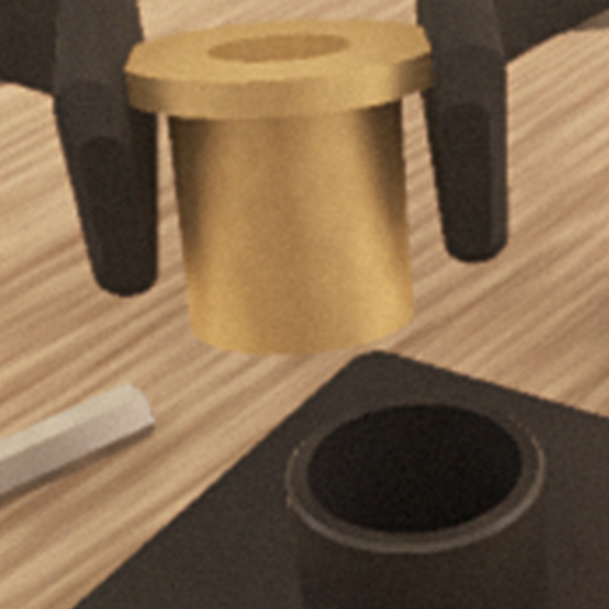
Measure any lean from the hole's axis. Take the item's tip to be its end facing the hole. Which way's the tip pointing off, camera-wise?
Toward the camera.

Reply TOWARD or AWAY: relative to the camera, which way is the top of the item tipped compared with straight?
AWAY

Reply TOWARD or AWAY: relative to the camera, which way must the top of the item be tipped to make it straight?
TOWARD

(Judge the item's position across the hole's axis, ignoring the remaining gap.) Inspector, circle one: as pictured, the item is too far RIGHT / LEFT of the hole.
Left

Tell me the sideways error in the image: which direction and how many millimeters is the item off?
Left, 6 mm

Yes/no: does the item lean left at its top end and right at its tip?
no

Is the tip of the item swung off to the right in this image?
No.

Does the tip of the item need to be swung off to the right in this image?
Yes.
